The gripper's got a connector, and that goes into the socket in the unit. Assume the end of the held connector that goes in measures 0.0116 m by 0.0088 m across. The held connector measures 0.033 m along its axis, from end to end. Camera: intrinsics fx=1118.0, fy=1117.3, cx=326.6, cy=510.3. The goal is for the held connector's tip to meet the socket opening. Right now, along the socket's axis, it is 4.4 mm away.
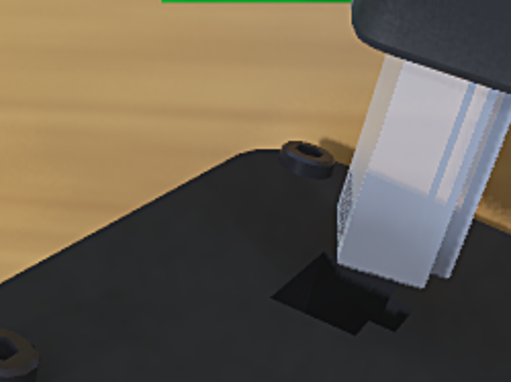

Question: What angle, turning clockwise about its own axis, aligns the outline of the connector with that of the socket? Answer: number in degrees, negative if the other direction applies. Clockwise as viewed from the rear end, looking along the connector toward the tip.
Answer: 19
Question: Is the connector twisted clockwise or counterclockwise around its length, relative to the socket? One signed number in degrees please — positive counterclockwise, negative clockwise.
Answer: 19
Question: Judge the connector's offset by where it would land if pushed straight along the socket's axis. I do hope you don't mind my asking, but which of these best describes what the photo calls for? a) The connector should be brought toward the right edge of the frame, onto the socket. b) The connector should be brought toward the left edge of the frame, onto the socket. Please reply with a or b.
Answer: b
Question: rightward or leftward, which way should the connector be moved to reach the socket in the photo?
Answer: leftward
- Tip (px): (377, 247)
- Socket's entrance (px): (338, 291)
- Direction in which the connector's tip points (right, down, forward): [-0.29, 0.78, 0.55]
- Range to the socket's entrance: 8.9 cm
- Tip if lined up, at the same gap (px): (355, 240)
